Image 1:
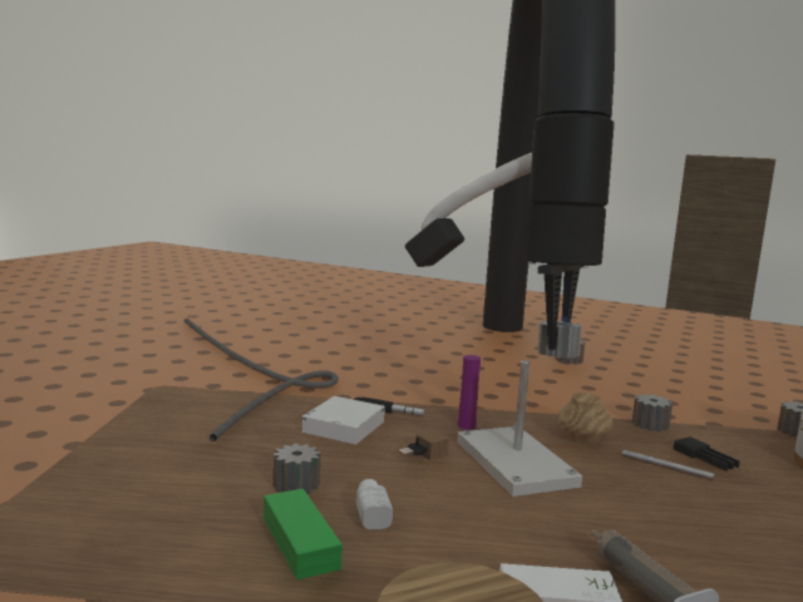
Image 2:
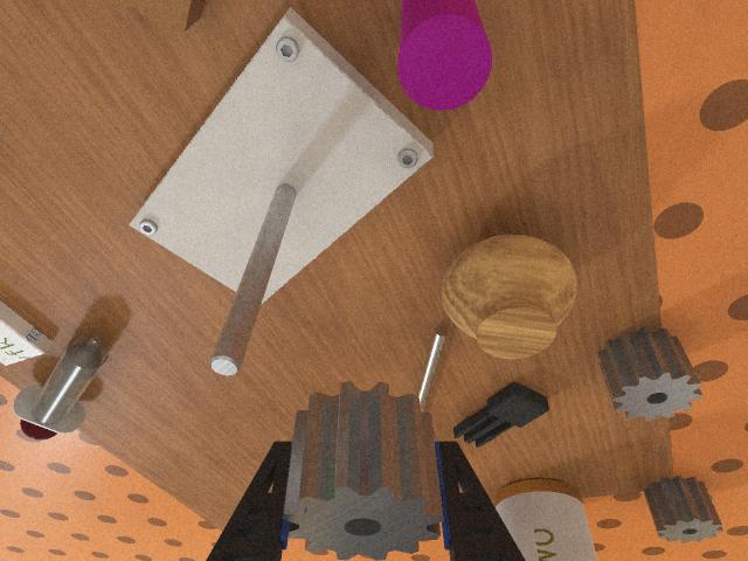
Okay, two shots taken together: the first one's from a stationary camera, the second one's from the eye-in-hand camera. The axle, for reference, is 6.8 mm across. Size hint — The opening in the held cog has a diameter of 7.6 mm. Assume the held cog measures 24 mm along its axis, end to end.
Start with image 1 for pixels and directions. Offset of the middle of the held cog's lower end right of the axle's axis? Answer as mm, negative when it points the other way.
24.0

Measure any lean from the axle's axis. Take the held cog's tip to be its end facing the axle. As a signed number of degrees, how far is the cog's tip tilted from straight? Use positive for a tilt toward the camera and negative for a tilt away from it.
+5°

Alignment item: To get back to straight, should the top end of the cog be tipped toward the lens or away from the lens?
The top end should be tipped 5° toward the lens.

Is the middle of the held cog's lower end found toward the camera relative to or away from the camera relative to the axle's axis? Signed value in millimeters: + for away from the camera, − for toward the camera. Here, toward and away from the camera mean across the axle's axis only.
25.3

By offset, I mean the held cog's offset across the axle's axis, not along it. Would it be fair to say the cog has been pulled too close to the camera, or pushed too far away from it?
pushed

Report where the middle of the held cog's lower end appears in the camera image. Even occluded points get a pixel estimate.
x=558, y=353

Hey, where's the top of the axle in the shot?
x=525, y=361

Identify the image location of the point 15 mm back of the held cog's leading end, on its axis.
x=559, y=334

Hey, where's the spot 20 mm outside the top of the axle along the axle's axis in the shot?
x=527, y=335

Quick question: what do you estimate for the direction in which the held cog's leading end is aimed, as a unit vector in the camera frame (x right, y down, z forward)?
[-0.04, 0.99, 0.12]

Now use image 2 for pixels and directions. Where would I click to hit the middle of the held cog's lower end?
x=363, y=424

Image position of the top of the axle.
x=224, y=367

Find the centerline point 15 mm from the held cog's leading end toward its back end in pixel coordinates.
x=363, y=485

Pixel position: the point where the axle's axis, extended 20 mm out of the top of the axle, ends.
x=194, y=452

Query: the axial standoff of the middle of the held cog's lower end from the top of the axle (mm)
1.6

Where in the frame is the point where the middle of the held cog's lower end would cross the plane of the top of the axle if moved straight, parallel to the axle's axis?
x=363, y=418

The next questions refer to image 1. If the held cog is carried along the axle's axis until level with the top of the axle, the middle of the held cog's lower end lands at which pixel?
x=558, y=355

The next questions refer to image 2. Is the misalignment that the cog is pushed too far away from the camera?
Yes

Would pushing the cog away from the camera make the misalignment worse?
Yes
